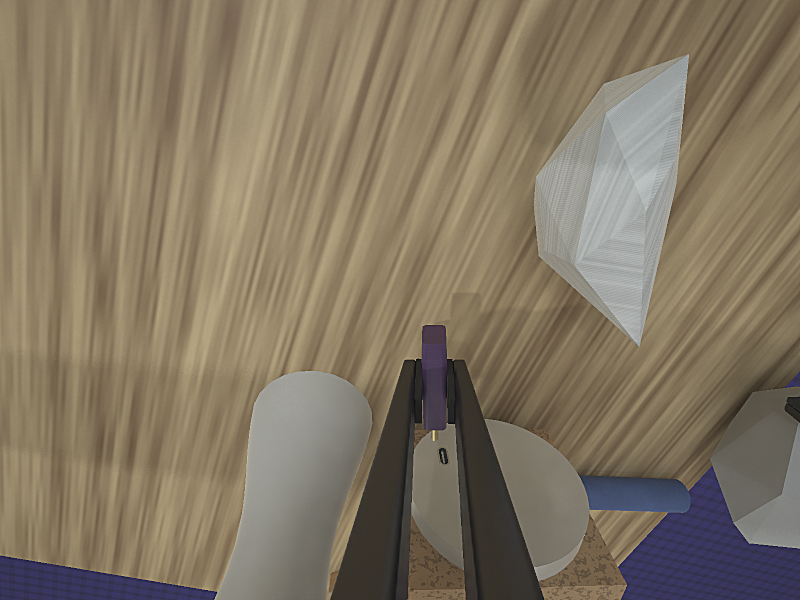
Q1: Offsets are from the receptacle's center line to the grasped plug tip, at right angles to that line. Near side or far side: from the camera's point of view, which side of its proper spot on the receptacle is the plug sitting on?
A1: Near side

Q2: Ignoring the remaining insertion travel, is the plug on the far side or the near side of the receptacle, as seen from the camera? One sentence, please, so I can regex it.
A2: It is on the near side.

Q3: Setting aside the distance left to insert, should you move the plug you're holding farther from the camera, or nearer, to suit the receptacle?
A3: Farther

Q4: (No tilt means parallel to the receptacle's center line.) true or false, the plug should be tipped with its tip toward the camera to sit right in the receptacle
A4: true

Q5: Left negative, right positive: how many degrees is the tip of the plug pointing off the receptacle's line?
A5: 4°

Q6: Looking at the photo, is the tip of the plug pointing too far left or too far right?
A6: It's pointing too far right.

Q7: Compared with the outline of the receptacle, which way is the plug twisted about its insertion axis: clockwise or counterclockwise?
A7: It's twisted clockwise.

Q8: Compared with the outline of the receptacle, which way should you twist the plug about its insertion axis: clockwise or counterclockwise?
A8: Twist it counterclockwise.

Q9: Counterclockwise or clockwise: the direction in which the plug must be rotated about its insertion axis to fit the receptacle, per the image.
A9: counterclockwise

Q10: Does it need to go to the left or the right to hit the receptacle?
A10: right

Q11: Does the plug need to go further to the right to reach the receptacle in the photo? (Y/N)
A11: Y
